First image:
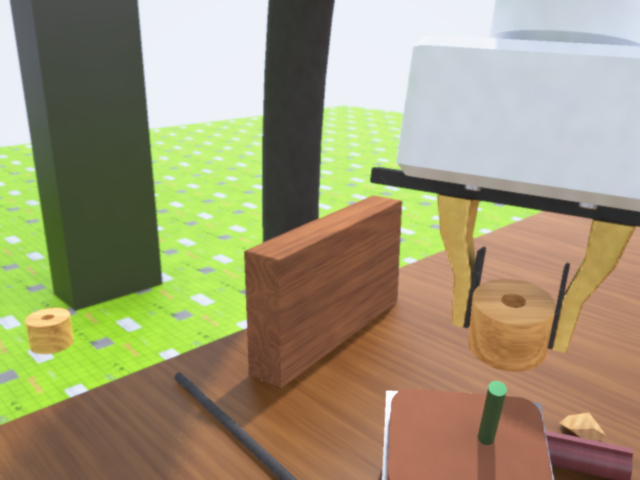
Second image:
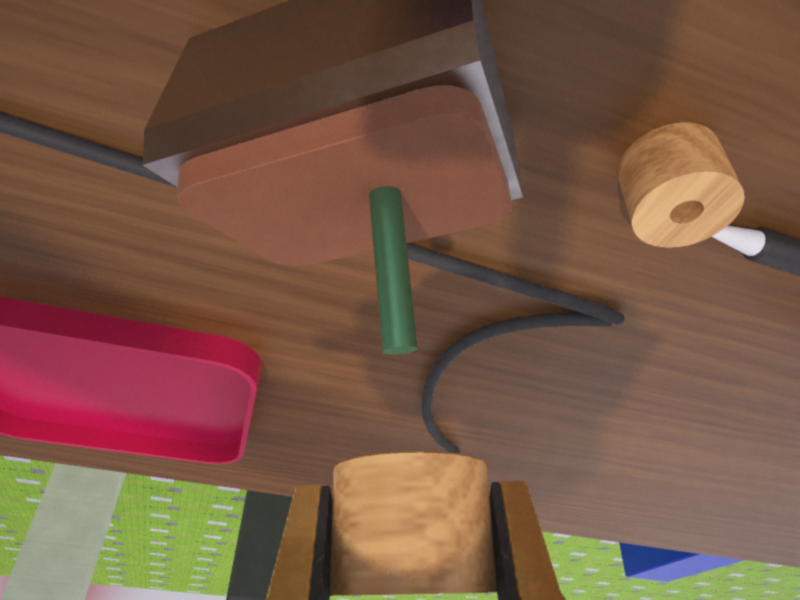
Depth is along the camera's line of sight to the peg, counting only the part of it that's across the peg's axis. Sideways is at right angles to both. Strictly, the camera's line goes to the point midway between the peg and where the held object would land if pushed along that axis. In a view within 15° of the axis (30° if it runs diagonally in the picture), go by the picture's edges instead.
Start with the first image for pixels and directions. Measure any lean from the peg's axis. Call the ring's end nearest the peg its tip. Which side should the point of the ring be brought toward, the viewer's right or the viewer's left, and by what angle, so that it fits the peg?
The viewer's left, 4°

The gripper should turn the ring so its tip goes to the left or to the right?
So the tip goes to the left.

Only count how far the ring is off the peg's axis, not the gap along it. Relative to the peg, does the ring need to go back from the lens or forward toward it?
Forward toward the lens, 2 mm.

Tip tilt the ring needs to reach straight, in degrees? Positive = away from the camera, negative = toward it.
+10°
